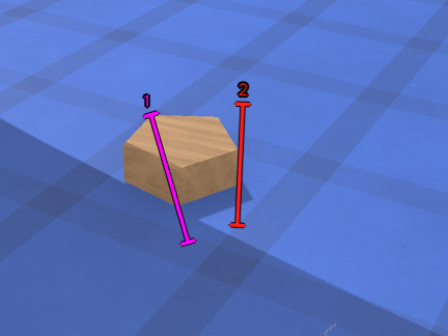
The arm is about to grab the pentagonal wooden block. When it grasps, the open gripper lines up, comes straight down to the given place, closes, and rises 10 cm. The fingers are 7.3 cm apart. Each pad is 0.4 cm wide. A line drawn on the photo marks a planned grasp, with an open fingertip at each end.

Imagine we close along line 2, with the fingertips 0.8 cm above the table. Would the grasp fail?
Yes.
